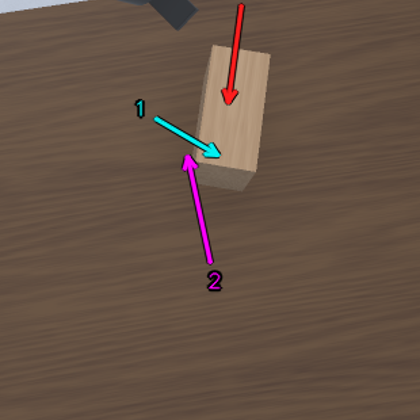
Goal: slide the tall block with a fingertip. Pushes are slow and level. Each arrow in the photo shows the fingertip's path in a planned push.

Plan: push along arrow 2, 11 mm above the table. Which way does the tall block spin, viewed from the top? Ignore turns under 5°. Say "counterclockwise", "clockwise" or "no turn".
clockwise
